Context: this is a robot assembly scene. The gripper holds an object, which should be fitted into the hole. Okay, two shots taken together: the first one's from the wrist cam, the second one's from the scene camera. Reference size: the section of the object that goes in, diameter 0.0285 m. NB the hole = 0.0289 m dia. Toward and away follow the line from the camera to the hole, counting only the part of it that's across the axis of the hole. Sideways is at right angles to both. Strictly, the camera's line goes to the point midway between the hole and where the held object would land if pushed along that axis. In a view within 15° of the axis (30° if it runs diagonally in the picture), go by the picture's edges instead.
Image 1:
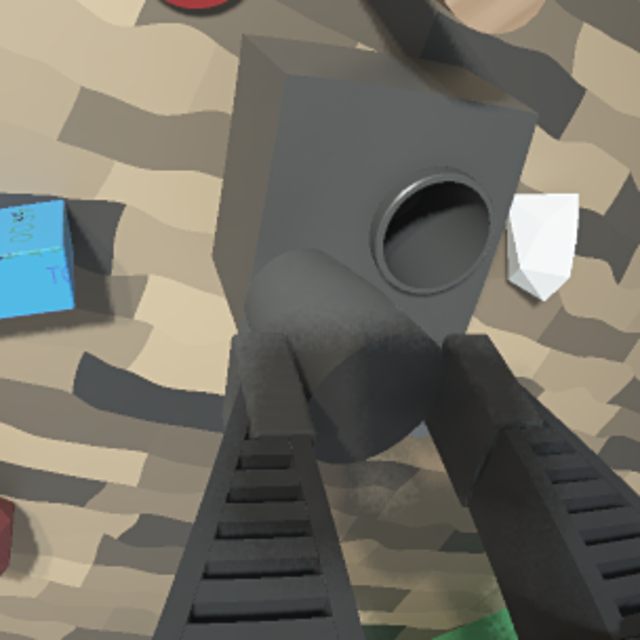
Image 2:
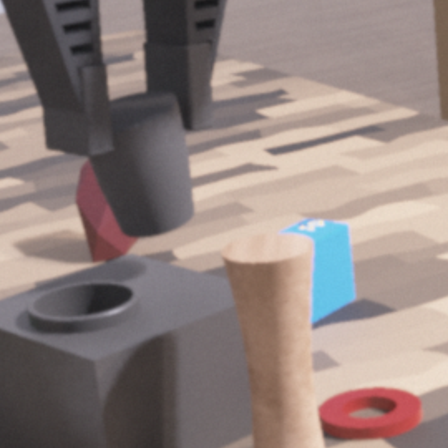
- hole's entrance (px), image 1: (438, 237)
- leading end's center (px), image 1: (294, 295)
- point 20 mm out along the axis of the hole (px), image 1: (476, 281)
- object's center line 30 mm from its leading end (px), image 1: (362, 384)
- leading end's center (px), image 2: (157, 220)
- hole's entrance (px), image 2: (83, 299)
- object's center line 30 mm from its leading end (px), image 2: (131, 128)
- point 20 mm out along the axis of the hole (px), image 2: (73, 233)
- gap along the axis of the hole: 12 mm
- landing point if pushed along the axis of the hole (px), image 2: (162, 256)
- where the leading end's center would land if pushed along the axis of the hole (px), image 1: (280, 267)
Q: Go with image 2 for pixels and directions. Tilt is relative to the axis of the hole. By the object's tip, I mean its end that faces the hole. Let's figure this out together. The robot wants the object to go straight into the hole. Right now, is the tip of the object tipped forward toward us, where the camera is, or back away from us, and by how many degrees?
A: Back away from us, 6 degrees.
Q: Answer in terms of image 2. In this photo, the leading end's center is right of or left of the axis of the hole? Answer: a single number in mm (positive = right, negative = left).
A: 25
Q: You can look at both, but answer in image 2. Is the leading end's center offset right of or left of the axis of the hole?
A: right
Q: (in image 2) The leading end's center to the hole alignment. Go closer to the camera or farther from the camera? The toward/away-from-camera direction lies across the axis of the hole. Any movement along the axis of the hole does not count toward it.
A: closer
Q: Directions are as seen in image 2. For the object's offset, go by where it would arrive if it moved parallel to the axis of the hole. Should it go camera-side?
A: Yes.
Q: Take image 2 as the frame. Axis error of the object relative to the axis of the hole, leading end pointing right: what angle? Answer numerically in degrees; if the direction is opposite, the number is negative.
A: 8
